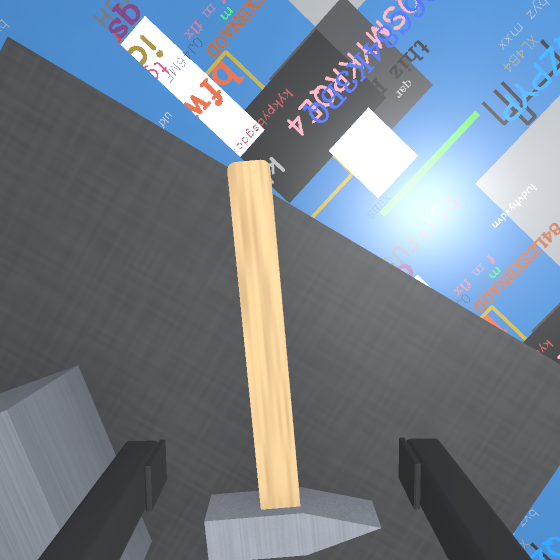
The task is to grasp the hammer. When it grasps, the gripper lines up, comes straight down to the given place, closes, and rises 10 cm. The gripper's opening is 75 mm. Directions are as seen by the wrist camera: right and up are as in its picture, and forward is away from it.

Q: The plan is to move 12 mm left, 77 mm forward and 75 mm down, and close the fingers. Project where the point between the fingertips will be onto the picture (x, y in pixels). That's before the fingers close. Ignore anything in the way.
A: (258, 543)

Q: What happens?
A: A finger catches its edge, and pushes it aside.
